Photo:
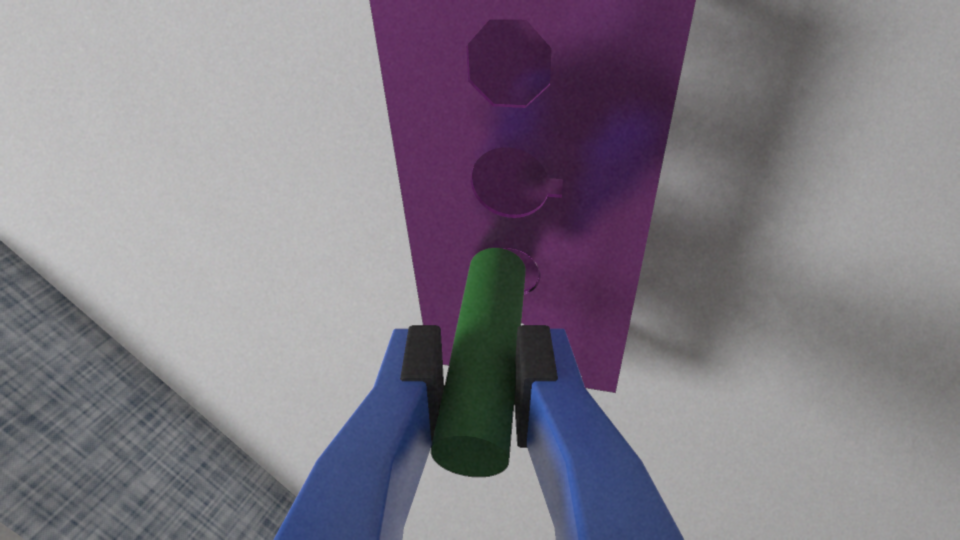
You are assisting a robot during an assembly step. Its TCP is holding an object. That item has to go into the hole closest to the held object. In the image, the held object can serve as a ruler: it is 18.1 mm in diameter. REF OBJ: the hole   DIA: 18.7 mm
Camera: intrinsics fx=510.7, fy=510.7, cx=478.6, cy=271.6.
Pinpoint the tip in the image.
(497, 270)
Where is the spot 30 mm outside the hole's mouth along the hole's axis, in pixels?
(489, 339)
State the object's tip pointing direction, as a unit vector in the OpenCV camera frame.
[0.12, -0.65, 0.75]
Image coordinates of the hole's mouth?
(510, 272)
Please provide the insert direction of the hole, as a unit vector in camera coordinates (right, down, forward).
[0.24, -0.63, 0.74]
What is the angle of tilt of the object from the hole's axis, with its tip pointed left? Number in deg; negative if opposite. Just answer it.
+6.6
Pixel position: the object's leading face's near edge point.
(504, 249)
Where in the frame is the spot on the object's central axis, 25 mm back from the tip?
(489, 326)
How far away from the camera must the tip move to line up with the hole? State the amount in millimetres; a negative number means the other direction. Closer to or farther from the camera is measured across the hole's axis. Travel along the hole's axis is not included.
+0.6
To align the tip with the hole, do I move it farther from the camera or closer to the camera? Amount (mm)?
0.6 mm farther
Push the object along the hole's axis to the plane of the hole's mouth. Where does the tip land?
(498, 267)
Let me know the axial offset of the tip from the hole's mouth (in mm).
1.2
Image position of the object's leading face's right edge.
(524, 276)
